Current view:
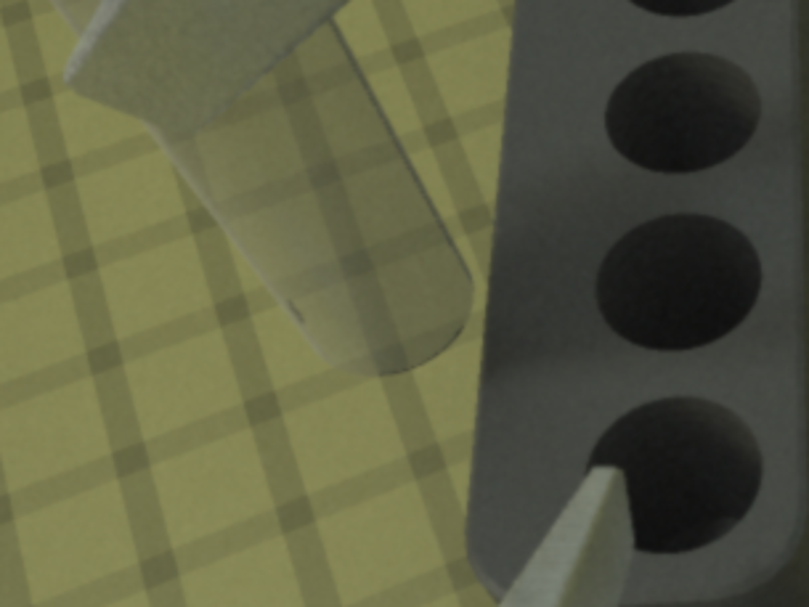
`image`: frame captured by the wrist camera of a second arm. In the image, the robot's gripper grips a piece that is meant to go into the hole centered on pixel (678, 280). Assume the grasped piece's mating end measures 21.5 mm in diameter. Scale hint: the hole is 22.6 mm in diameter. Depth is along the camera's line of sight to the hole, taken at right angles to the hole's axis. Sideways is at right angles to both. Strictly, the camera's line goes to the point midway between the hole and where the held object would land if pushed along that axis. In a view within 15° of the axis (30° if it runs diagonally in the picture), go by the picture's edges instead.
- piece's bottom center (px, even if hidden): (391, 307)
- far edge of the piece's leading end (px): (368, 252)
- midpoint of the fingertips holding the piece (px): (141, 10)
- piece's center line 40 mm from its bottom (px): (257, 98)
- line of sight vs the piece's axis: 39°
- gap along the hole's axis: 8.5 mm
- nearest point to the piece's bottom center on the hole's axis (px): (666, 243)
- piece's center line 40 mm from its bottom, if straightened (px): (256, 94)
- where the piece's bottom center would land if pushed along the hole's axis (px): (414, 343)

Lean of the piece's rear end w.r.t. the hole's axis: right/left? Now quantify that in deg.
0°

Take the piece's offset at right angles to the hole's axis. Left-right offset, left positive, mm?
34.8 mm

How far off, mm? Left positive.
34.8 mm
